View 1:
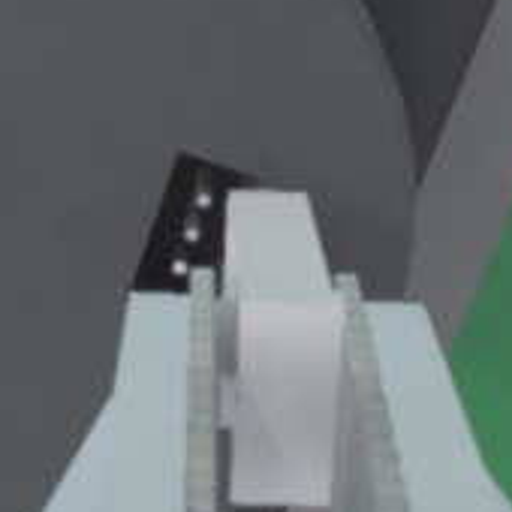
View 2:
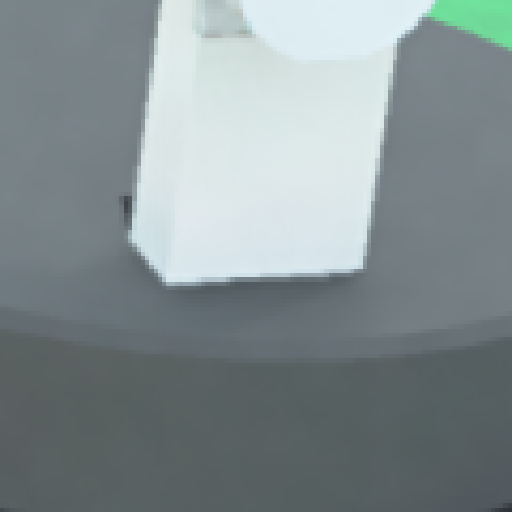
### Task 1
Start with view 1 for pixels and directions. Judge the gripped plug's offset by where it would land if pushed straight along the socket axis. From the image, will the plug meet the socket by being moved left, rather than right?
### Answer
Yes

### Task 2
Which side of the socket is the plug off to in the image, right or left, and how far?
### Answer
Right, 5 mm

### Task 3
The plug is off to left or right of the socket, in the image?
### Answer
Right

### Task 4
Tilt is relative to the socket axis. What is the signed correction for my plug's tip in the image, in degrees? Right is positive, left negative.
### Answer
2°

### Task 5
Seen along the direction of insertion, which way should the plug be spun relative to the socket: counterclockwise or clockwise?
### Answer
It should be spun clockwise.

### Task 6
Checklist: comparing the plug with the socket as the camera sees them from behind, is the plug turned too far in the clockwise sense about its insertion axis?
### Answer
No

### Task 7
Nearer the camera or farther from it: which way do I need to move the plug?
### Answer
Nearer the camera.

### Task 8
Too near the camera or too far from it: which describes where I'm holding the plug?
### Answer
Too far from it.

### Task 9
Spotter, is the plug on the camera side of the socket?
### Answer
No
